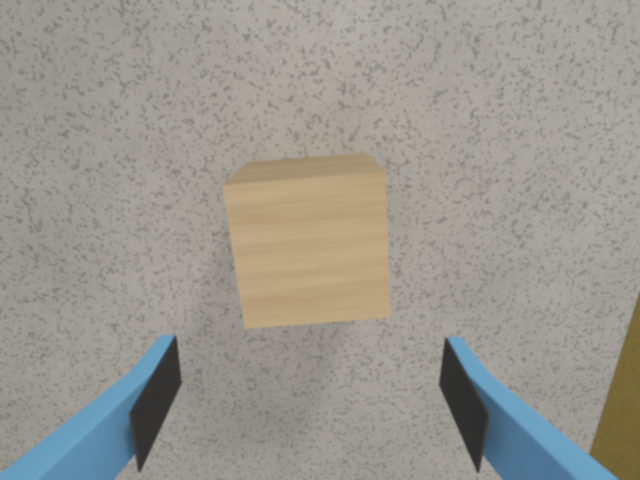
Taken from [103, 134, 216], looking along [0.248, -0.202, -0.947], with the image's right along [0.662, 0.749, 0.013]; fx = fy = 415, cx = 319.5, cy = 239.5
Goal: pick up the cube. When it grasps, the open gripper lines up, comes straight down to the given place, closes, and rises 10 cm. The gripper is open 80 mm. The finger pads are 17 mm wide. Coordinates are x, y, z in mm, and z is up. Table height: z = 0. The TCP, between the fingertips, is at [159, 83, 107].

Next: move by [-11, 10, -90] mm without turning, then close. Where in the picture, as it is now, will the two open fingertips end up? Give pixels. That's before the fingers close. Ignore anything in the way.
[233, 227] and [393, 229]

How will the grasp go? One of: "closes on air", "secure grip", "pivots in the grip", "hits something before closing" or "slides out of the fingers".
secure grip

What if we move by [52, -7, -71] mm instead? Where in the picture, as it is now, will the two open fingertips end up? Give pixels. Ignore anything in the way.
[291, 350] and [450, 351]

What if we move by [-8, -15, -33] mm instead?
[165, 318] and [374, 319]

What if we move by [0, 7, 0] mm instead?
[196, 345] and [460, 347]

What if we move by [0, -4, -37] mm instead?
[201, 309] and [405, 311]

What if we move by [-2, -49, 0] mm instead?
[74, 441] and [319, 441]

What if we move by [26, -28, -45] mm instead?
[211, 373] and [394, 374]

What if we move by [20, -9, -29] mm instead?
[225, 362] and [430, 363]
